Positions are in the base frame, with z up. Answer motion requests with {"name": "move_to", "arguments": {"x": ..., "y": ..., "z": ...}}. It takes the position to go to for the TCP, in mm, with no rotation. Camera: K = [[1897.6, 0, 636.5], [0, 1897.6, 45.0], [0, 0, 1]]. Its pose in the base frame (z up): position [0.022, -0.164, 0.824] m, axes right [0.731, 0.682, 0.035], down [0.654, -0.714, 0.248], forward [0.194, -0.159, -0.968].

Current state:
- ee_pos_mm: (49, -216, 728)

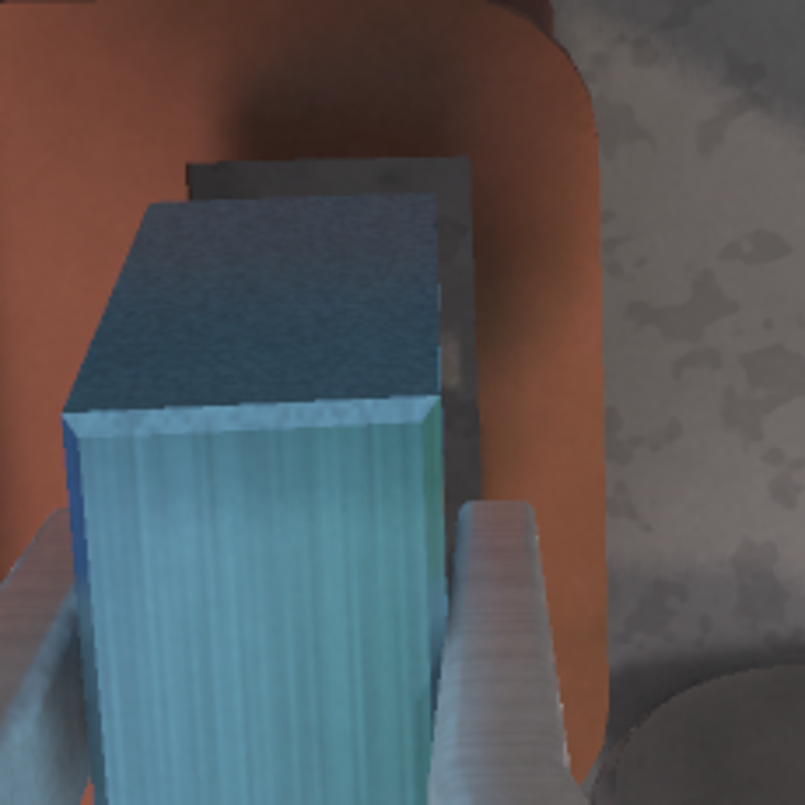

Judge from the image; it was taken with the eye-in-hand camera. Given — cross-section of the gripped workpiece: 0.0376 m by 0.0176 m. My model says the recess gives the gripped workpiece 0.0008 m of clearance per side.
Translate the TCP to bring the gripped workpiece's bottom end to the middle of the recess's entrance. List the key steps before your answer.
Now at (49, -216, 728)
Move by (2, -1, -10)
x: 49 + 2 = 51
y: -216 - 1 = -217
z: 728 - 10 = 718
So: {"name": "move_to", "arguments": {"x": 51, "y": -217, "z": 718}}
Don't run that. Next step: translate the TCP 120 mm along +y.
{"name": "move_to", "arguments": {"x": 49, "y": -96, "z": 728}}
